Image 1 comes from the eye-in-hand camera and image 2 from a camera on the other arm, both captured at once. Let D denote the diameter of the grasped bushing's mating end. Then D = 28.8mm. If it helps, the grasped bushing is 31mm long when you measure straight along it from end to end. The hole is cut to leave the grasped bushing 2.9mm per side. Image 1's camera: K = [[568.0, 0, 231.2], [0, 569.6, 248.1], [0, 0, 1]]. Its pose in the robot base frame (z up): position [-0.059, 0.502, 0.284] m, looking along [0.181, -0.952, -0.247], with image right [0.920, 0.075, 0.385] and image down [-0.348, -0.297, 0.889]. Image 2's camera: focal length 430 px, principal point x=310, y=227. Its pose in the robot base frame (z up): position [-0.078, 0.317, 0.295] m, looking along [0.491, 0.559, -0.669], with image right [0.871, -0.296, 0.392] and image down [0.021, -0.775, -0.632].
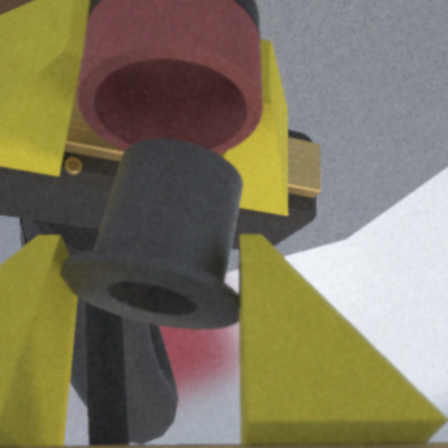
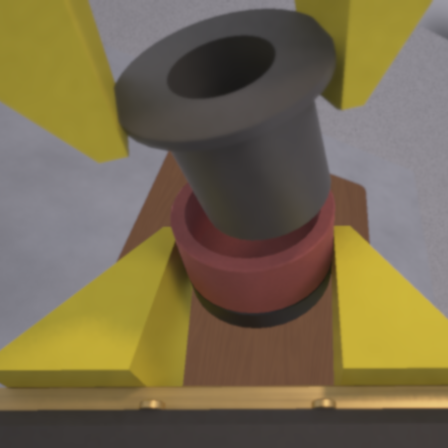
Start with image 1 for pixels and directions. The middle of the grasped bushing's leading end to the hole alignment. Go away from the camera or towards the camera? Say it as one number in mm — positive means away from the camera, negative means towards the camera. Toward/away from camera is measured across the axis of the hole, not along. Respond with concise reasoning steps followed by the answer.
Image 1: leading end at x=182, y=176, hole at x=171, y=112
Image 2: leading end at x=267, y=188, hole at x=253, y=204
Let g be the gap along the axis, d the offset away from image 1's camera, and s the offset to the right in image 1
s ≈ 3.0 mm
In image 1 it looks 14.2 mm out along the axis: 0.8 g + 0.6 d - 0.01 s = 14.2
In image 2 it looks 3.1 mm out along the axis: 0.71 g - 0.7 d + 0.06 s = 3.1
Solving: g = 11.9 mm, d = 7.9 mm
Answer: -7.9
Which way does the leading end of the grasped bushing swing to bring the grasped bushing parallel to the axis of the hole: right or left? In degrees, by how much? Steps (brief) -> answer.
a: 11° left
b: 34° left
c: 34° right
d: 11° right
Leading end at x=182, y=176
30 mm back along its center line: x=152, y=296
If it were straight, that would be at x=178, y=299
The difference has a component of 26.3 px left
At about 4.76 px/mm, that's 26.3 / 4.76 = 5.5 mm
Its tail end leans asin(5.5 / 30) = 11° that way, so its leading end points right
Answer: a
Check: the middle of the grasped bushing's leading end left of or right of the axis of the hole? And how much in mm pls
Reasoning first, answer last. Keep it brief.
Leading end at x=182, y=176, hole at x=171, y=112
Gap along the axis ≈ 11.9 mm
Pushed straight in, it lands at x=183, y=133
Its miss has a component of 12.7 px right
Scale that way ≈ 4.29 px/mm
Offset = 12.7 / 4.29 = 3.0 mm
Answer: Right, 3.0 mm
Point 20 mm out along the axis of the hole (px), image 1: x=168, y=189
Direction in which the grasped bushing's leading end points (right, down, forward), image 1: [0.17, -0.90, 0.40]
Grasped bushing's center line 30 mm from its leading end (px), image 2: x=222, y=68
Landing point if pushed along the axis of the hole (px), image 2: x=271, y=224
